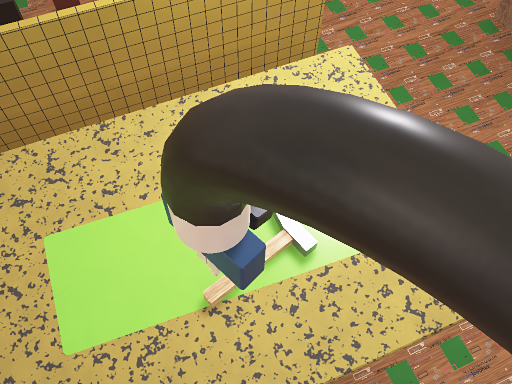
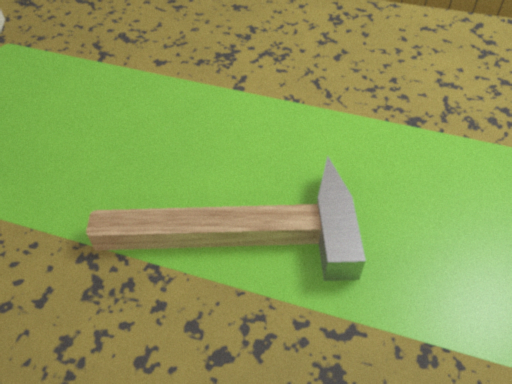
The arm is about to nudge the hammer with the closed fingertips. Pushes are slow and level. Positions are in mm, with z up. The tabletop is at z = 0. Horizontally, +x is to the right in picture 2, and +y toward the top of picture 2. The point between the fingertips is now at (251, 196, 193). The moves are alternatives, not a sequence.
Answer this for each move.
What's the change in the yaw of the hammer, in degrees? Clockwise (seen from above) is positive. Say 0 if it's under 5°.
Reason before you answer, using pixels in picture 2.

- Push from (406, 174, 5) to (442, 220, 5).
Center of mass: (322, 224)
Path: (323, 303) to (367, 245)
Looking along the push, its line passes 33 mm right of the center of mass.
Pushing on the right turns it counterclockwise.
Answer: -31

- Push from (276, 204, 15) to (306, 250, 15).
Center of mass: (322, 224)
Path: (130, 256) to (181, 204)
Looking along the push, its line passes 97 mm left of the center of mass.
Pushing on the left turns it clockwise.
Answer: 18
